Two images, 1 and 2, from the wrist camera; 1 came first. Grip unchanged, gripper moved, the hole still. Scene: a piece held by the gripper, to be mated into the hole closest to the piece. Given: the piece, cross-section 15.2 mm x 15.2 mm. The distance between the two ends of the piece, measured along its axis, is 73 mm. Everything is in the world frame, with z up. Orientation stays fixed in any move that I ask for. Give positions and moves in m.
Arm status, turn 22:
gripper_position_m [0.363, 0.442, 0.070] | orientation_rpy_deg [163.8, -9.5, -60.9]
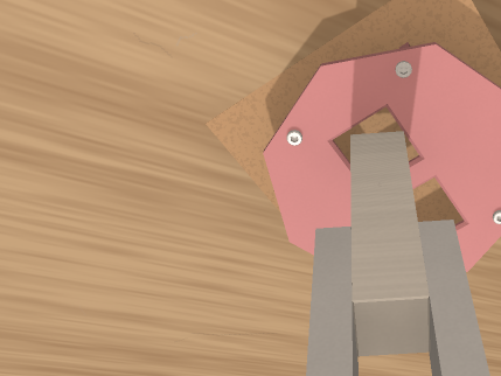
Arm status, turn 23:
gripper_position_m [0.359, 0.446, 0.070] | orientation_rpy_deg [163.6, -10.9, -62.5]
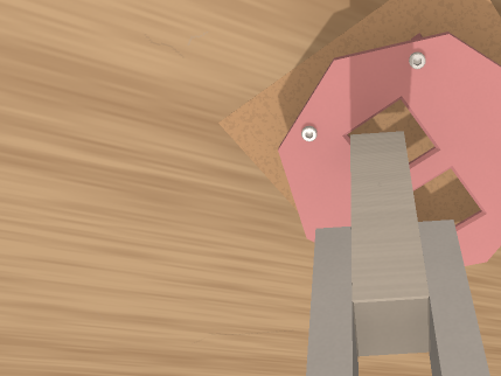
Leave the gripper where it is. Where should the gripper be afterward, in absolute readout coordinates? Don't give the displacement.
[0.359, 0.446, 0.070]
